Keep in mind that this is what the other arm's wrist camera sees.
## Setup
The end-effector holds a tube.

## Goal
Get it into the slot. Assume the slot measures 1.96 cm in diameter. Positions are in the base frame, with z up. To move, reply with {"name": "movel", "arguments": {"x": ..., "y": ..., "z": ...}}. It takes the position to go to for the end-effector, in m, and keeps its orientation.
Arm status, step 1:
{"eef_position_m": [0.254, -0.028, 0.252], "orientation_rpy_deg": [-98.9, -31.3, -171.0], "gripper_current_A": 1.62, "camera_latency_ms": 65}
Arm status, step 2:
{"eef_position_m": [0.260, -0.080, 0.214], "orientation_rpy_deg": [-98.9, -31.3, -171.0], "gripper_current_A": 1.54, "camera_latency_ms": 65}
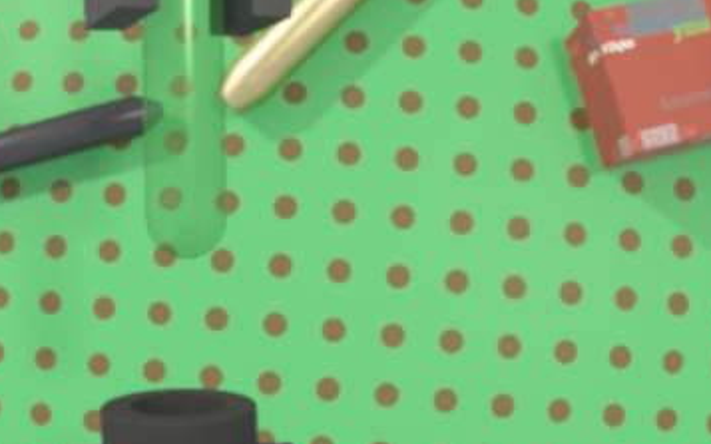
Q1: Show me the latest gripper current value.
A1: 1.54 A
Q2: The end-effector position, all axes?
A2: [0.260, -0.080, 0.214]
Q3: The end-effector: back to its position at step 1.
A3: {"name": "movel", "arguments": {"x": 0.254, "y": -0.028, "z": 0.252}}
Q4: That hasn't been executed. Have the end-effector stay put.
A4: {"name": "movel", "arguments": {"x": 0.260, "y": -0.080, "z": 0.214}}
